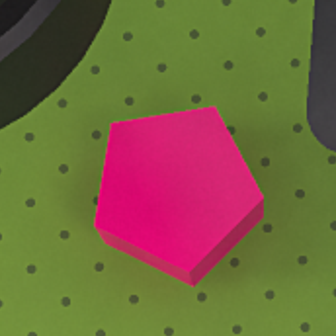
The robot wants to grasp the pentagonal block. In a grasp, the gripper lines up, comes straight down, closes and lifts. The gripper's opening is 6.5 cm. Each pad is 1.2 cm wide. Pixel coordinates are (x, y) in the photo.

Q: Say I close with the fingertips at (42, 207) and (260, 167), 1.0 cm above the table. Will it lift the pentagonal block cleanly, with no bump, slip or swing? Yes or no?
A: Yes
